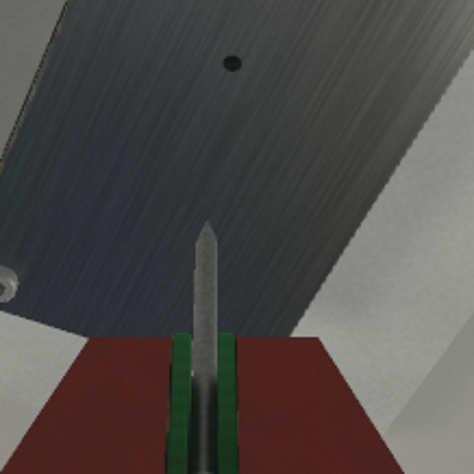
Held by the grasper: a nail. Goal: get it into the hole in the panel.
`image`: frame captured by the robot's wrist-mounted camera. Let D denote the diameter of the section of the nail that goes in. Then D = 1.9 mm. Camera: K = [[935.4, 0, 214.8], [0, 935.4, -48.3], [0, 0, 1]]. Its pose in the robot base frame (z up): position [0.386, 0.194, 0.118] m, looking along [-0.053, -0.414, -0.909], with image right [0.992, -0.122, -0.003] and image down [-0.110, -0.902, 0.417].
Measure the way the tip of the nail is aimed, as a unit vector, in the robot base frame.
[0.00, 0.00, -1.00]
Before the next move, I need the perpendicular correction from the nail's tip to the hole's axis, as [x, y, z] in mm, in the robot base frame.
[2.5, -1.9, 0.0]
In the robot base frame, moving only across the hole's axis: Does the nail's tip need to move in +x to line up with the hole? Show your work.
Move right ≈ 2.7 mm, along [0.99, -0.11, 0.00]
Move away from the camera ≈ 1.6 mm, along [-0.11, -0.99, 0.00]
x: 2.7 × 0.99 + 1.6 × -0.11 = 2.5 mm
Answer: yes
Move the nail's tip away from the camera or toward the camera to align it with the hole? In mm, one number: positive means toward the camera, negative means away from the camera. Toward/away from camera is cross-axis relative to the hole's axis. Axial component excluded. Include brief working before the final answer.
Tip at [207, 222], hole at [232, 63]
Gap along the axis ≈ 29.5 mm
Pushed straight in, it lands at [209, 51]
Its miss has a component of 12.0 px toward the camera
Scale that way ≈ 7.31 px/mm
Offset = 12.0 / 7.31 = 1.6 mm
Answer: -1.6
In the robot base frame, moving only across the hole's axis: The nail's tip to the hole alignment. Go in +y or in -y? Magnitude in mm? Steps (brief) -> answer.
Move right ≈ 2.7 mm, along [0.99, -0.11, 0.00]
Move away from the camera ≈ 1.6 mm, along [-0.11, -0.99, 0.00]
y: 2.7 × -0.11 + 1.6 × -0.99 = -1.9 mm
Answer: -y, 1.9 mm
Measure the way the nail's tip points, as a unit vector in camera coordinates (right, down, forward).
[0.00, -0.42, 0.91]
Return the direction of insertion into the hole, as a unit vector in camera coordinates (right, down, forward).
[0.00, -0.42, 0.91]
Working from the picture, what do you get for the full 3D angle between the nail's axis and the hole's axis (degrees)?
0°
